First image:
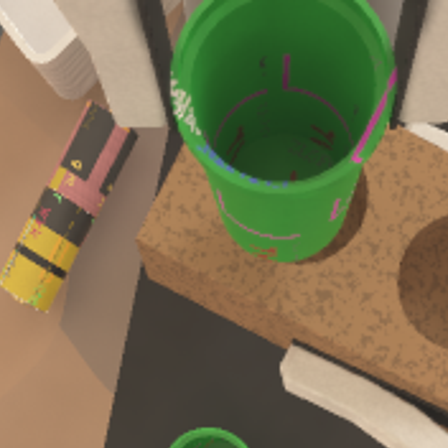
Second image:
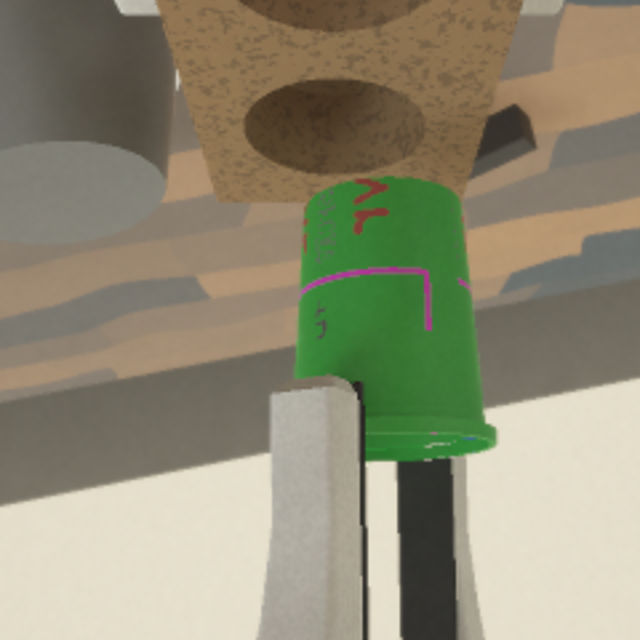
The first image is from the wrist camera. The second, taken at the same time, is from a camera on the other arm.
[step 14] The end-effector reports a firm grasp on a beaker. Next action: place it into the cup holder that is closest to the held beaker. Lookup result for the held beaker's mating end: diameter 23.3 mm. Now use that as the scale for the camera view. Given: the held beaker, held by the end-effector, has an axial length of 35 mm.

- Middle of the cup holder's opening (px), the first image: (298, 193)
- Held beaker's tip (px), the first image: (283, 196)
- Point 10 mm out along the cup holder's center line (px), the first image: (301, 168)
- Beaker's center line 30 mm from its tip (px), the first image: (282, 102)
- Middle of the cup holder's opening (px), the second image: (334, 131)
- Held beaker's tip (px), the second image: (382, 211)
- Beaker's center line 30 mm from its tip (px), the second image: (387, 412)
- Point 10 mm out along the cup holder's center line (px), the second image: (334, 195)
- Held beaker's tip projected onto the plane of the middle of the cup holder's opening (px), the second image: (382, 132)
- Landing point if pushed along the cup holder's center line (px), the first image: (280, 225)

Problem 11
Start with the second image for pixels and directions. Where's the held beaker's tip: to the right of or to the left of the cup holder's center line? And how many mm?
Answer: Right, 7.1 mm

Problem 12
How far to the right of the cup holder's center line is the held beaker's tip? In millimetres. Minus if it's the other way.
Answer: +7.1
